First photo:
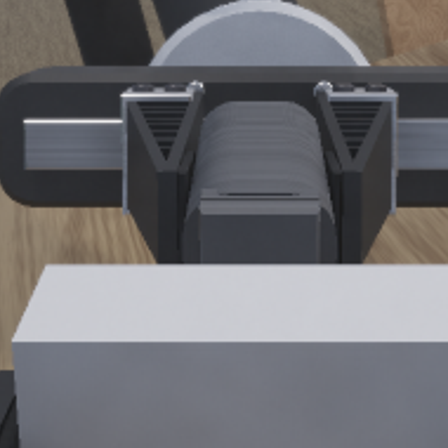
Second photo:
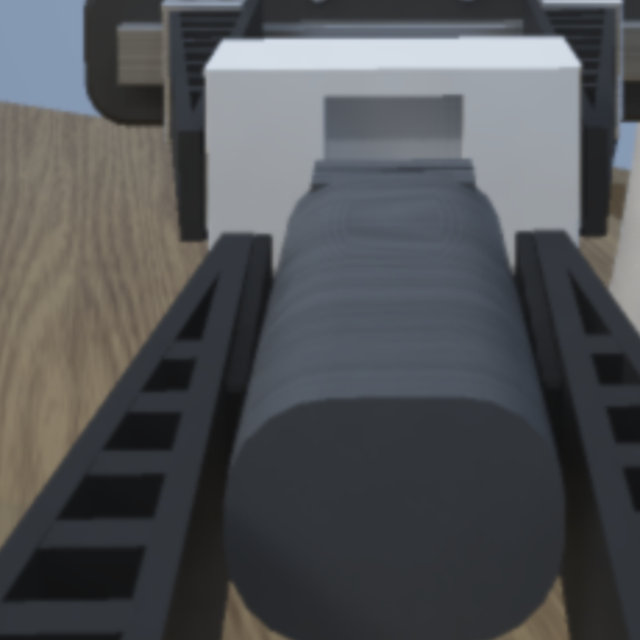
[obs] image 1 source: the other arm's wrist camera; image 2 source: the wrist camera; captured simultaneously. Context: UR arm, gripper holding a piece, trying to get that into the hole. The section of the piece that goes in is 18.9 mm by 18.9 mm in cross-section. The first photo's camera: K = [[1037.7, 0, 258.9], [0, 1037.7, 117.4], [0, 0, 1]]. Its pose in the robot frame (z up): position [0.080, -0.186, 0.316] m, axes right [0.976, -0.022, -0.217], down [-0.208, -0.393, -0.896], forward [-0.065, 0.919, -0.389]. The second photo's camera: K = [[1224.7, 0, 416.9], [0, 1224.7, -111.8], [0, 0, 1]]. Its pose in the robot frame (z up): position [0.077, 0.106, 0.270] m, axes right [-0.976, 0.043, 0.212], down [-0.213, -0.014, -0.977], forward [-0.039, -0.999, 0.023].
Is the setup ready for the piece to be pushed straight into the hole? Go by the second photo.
Yes. It's lined up and straight, so slide it straight in.
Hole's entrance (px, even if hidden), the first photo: (259, 364)
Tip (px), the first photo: (259, 266)
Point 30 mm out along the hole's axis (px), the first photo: (259, 265)
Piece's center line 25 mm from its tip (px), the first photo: (259, 206)
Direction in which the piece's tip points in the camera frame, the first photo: [0.00, 0.30, -0.95]
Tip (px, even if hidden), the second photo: (393, 232)
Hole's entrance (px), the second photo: (393, 164)
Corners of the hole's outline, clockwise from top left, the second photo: (322, 96), (463, 95), (463, 232), (323, 234)
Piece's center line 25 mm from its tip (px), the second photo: (394, 322)
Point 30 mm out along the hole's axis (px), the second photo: (393, 241)
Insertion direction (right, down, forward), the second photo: [-0.02, -0.09, 1.00]
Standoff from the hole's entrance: 28.3 mm
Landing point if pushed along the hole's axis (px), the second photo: (393, 161)
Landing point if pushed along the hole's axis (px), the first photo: (259, 360)
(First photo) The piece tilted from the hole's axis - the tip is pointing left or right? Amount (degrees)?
0 degrees
